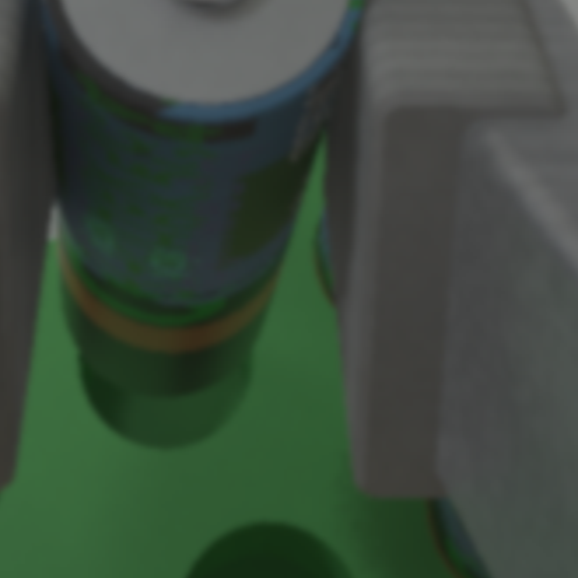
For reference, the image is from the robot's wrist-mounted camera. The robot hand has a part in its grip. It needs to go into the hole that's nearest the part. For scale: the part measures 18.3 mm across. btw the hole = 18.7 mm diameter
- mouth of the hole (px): [166, 354]
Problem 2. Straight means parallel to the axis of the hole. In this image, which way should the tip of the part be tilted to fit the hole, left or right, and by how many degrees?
Right, 2 degrees
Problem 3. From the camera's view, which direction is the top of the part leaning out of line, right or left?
Right
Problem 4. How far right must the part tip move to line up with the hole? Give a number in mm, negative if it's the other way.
-0.2
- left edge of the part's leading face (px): [60, 286]
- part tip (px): [165, 288]
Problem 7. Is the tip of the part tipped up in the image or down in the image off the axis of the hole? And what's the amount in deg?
0°
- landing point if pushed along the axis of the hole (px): [167, 385]
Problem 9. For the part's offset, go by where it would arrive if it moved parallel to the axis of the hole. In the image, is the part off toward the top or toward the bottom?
Bottom
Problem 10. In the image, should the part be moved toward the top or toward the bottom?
Top
